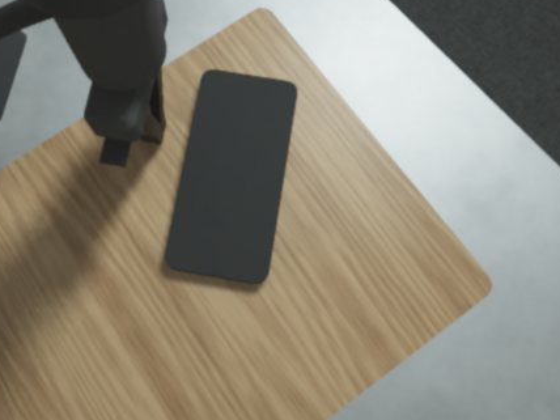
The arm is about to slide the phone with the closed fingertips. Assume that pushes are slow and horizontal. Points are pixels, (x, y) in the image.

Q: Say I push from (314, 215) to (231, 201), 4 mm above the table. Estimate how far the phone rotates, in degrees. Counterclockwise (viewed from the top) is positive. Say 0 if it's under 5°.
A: -20
